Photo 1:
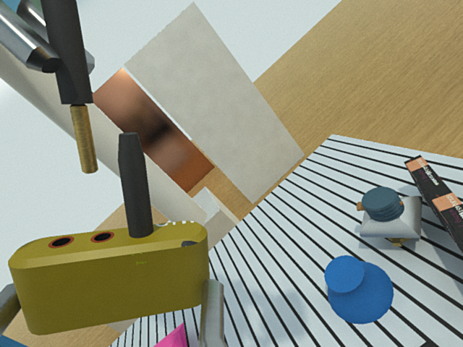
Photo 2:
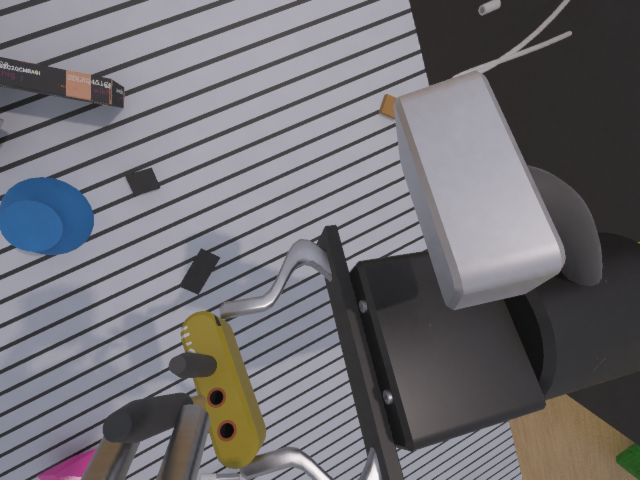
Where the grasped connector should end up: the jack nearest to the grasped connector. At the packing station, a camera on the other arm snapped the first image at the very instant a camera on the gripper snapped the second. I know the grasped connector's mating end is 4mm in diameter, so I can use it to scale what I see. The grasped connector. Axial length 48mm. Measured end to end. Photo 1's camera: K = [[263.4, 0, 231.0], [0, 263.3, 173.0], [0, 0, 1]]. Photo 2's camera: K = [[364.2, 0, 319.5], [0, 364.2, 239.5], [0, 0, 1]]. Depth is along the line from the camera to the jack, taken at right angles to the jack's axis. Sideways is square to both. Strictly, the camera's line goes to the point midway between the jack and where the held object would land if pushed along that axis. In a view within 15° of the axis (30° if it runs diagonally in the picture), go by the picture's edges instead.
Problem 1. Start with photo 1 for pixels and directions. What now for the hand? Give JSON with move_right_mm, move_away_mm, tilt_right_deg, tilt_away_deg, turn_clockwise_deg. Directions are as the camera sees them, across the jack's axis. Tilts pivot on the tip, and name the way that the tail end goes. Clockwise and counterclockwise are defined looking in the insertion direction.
{"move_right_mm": 0.0, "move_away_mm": 0.0, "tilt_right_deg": 0, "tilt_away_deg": 0, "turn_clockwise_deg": 0}
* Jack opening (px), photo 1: (102, 237)
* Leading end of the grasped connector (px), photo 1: (90, 172)
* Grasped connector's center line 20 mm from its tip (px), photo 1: (76, 95)
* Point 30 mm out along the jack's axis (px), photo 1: (83, 134)
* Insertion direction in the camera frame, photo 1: [0.02, 0.96, 0.29]
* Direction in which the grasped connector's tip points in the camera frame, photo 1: [0.02, 0.96, 0.29]
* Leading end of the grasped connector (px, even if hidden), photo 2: (199, 402)
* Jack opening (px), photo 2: (216, 397)
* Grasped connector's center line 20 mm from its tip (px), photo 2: (175, 409)
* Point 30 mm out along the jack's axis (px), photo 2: (188, 405)
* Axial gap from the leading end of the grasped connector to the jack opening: 19.8 mm
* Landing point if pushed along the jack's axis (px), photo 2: (216, 397)
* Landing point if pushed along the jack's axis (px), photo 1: (102, 237)
